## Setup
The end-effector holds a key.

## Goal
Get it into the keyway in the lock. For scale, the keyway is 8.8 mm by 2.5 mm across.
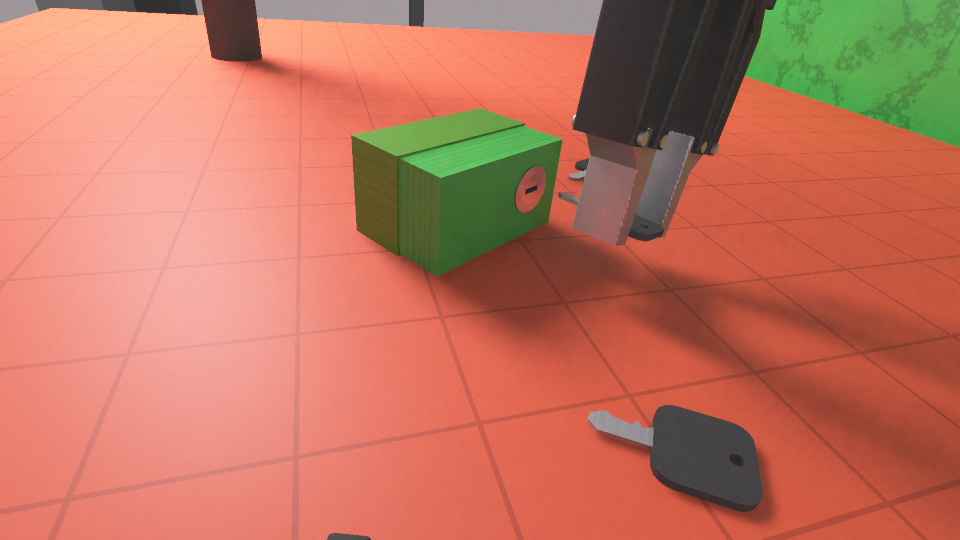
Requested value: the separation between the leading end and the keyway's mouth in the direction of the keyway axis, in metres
0.0122
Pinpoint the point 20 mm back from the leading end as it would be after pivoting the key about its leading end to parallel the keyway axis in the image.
x=598, y=209
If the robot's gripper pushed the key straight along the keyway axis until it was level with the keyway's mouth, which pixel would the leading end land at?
x=537, y=184
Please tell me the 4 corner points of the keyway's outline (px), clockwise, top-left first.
x=525, y=189, x=537, y=184, x=536, y=189, x=524, y=194
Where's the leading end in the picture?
x=559, y=193
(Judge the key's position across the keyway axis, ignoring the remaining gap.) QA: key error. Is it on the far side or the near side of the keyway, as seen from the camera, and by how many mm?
Far side, 3.6 mm
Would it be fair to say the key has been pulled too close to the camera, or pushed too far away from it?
pushed
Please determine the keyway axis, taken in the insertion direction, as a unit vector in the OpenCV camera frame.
[-0.73, -0.42, 0.54]
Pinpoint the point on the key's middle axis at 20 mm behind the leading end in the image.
x=599, y=210
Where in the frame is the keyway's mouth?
x=531, y=189
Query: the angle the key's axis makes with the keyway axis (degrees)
3
